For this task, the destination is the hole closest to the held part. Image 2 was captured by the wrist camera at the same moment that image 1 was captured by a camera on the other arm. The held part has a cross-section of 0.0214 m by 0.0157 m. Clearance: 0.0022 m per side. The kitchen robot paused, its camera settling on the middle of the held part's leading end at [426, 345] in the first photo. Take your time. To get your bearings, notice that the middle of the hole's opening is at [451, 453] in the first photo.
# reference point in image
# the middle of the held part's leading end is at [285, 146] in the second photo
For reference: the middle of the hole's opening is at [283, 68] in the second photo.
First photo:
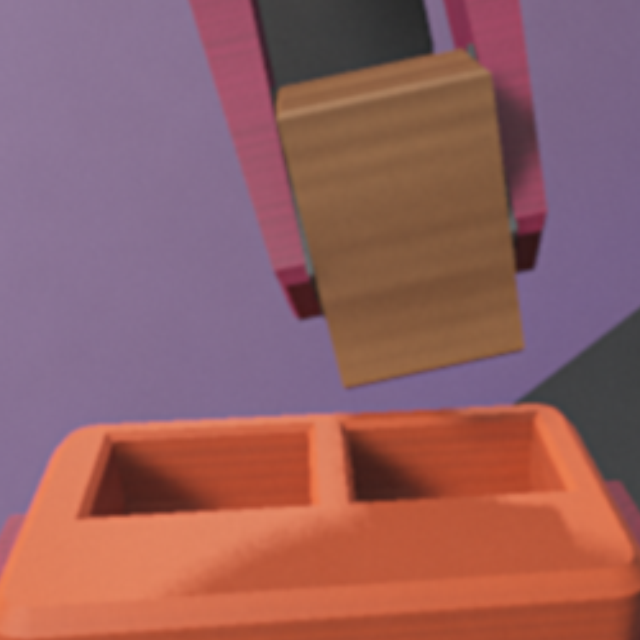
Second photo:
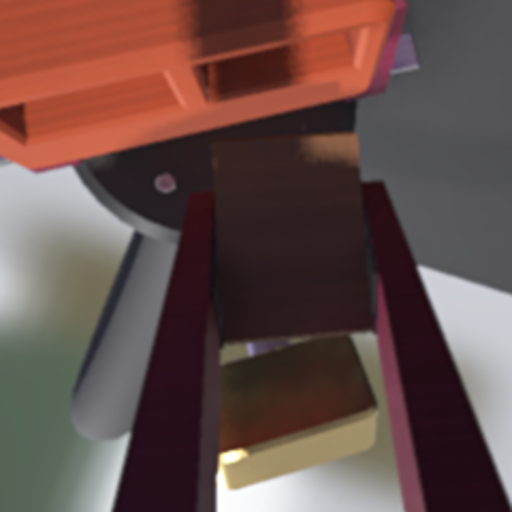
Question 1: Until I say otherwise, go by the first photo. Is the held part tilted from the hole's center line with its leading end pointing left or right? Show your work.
Leading end at [426, 345]
20 mm back along its center line: [394, 177]
If it were straight, that would be at [427, 173]
The difference has a component of 32.5 px left
At about 9.09 px/mm, that's 32.5 / 9.09 = 3.6 mm
Its rear end leans asin(3.6 / 20) = 10° that way, so its leading end points right
Answer: Right
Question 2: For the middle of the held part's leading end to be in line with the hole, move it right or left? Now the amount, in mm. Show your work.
Leading end at [426, 345], hole at [451, 453]
Gap along the axis ≈ 13.3 mm
Pushed straight in, it lands at [425, 442]
Its miss has a component of 25.9 px left
Scale that way ≈ 7.77 px/mm
Offset = 25.9 / 7.77 = 3.3 mm
Answer: Right, 3.3 mm
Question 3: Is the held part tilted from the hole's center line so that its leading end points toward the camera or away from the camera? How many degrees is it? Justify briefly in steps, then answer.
If it were straight, the held part would be seen about 68° from end-on
It's seen about 67° from end-on
Its rear end leans 68 - 67 = 1° toward the camera, so its leading end points away from the camera
Answer: Away, 1°
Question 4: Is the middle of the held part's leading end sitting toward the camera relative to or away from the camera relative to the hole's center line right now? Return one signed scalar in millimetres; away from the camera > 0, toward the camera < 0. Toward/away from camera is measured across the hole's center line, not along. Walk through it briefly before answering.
The first photo: leading end at [426, 345], hole at [451, 453]
The second photo: leading end at [285, 146], hole at [283, 68]
Let g be the gap along the axis, d the offset away from the first photo's camera, and s the offset to the right in the first photo
s ≈ -3.3 mm
In the first photo it looks 13.0 mm out along the axis: 0.88 g + 0.47 d + 0.01 s = 13.0
In the second photo it looks 11.7 mm out along the axis: 0.95 g - 0.29 d + 0.06 s = 11.7
Solving: g = 13.4 mm, d = 2.7 mm
Answer: 2.7
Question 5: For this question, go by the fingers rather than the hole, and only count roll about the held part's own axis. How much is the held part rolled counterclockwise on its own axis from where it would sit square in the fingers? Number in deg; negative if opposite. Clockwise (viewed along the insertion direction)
0
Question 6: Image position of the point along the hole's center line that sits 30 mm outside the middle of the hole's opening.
[457, 210]
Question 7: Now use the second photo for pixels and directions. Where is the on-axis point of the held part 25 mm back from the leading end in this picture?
[297, 305]
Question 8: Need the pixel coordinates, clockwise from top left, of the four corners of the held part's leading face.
[215, 139], [353, 132], [347, 151], [224, 158]
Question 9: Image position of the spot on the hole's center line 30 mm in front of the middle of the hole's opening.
[330, 245]
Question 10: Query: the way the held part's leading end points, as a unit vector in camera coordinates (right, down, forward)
[-0.08, -0.99, 0.09]
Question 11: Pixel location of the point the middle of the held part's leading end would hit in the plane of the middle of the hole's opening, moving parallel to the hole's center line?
[264, 66]
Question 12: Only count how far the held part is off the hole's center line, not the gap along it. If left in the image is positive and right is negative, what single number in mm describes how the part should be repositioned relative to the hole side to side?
-2.8 mm
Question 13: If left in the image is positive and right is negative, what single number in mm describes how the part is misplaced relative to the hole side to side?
+2.8 mm
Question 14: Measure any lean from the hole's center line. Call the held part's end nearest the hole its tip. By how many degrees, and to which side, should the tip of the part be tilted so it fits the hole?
10° to the left
